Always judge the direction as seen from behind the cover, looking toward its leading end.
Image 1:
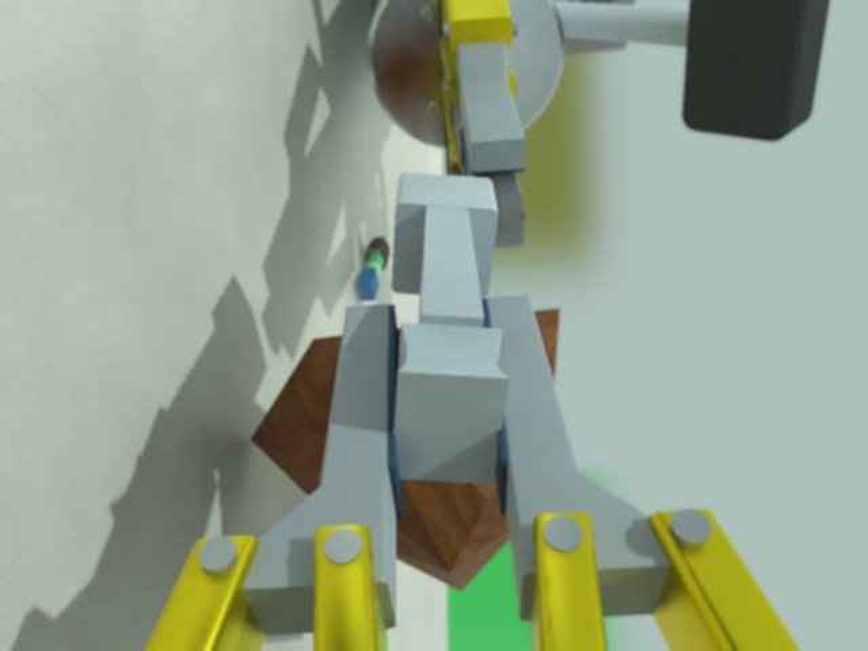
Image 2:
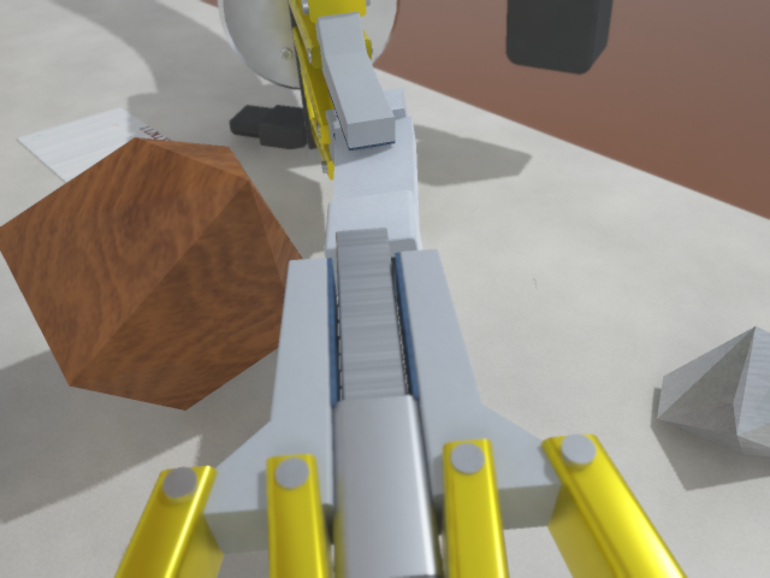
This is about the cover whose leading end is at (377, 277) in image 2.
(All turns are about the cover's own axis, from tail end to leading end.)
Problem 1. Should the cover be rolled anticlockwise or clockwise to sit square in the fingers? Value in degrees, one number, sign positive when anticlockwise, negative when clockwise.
8

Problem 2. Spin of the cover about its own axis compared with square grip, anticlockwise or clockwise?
Clockwise
